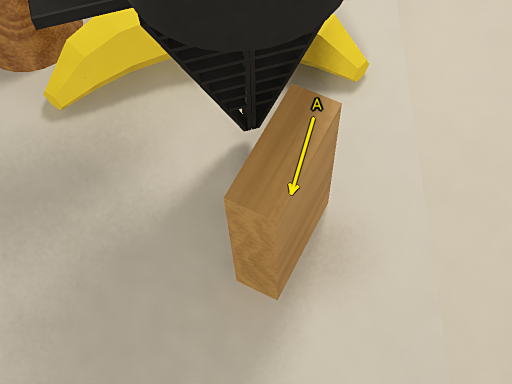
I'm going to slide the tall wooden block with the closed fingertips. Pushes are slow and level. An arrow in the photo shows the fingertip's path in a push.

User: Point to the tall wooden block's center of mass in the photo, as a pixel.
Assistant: (284, 200)
